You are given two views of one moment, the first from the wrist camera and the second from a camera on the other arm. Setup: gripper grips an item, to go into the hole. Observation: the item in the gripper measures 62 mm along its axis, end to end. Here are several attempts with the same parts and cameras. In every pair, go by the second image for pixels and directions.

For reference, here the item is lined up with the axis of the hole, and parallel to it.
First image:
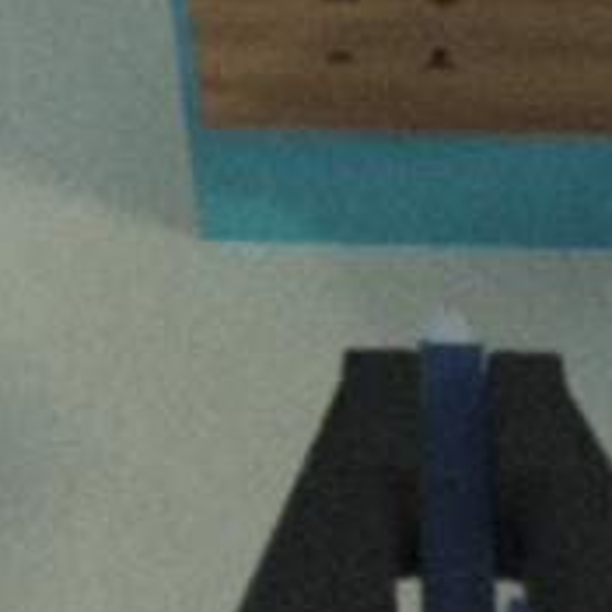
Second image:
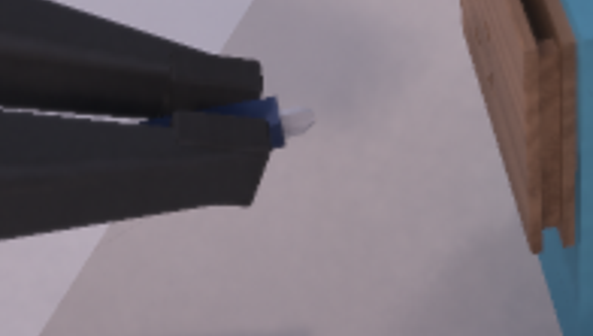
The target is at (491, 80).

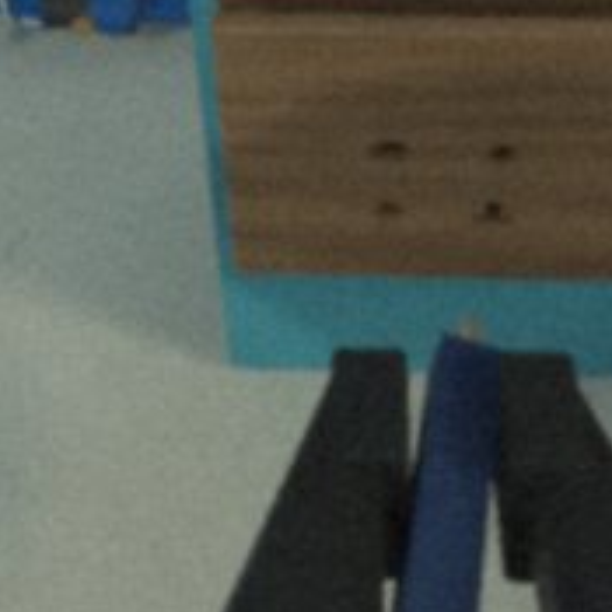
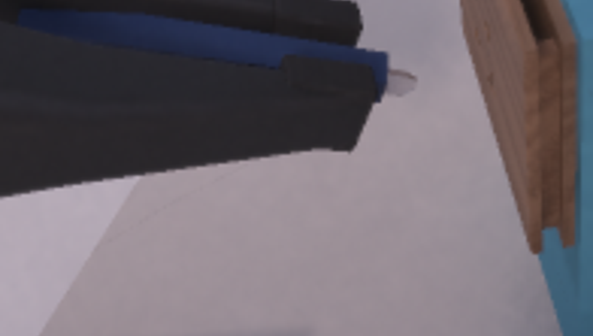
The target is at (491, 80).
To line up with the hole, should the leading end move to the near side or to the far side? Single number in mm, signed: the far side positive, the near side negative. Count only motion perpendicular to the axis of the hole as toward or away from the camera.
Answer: -2
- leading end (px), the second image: (416, 82)

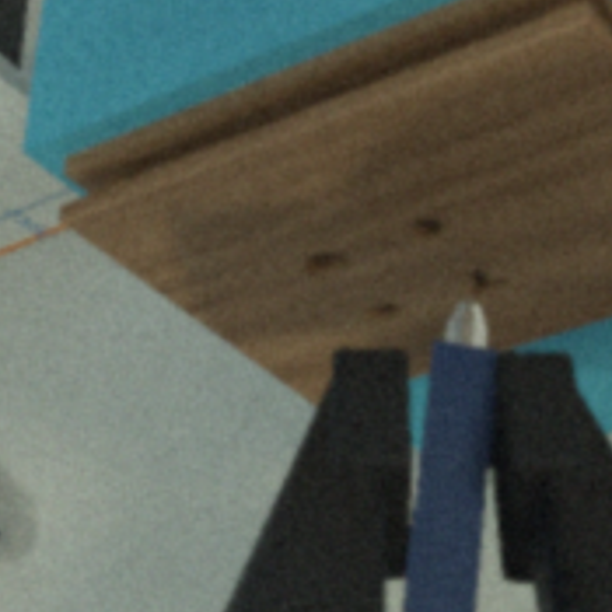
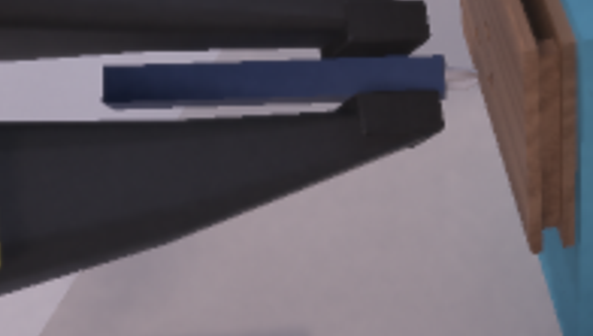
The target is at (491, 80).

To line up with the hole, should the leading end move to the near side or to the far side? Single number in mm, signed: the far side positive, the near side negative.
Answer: -1
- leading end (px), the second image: (477, 76)

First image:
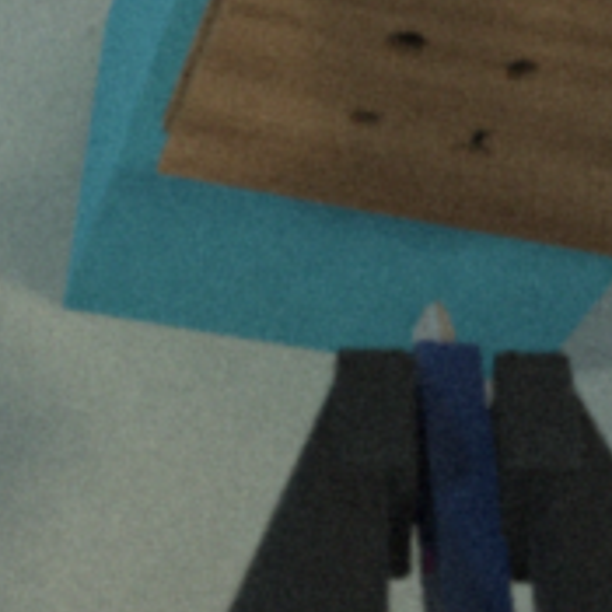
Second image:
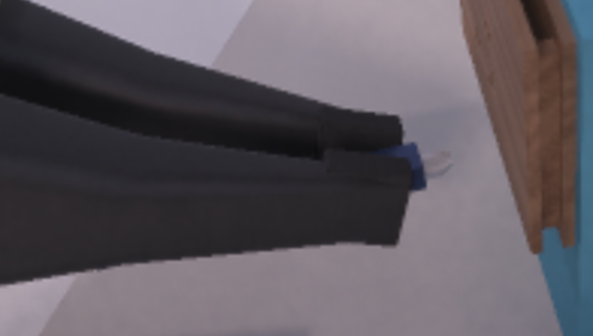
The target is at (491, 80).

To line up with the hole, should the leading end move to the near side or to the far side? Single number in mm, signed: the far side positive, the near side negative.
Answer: -11
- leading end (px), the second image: (451, 157)
